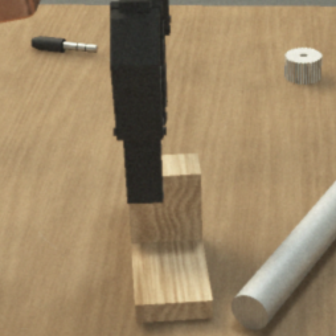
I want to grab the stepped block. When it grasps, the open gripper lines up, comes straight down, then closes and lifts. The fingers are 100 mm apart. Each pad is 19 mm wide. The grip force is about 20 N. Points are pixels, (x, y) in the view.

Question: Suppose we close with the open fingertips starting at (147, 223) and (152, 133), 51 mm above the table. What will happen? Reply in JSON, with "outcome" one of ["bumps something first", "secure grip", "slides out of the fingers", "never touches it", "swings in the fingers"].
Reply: {"outcome": "secure grip"}
